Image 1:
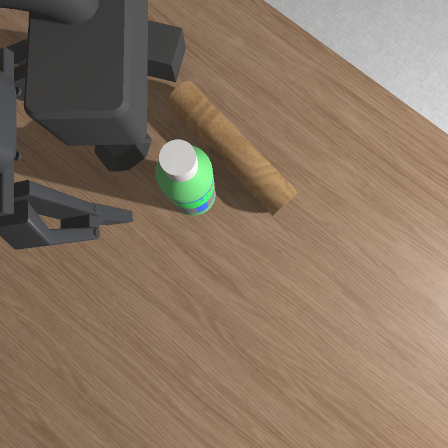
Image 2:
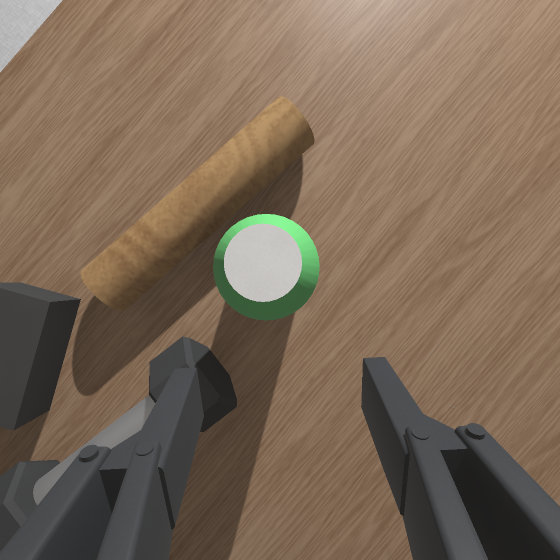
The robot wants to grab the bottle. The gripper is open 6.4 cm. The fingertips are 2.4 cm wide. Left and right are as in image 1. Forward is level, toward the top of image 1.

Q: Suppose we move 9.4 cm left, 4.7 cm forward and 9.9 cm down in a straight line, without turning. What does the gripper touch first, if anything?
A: Nothing
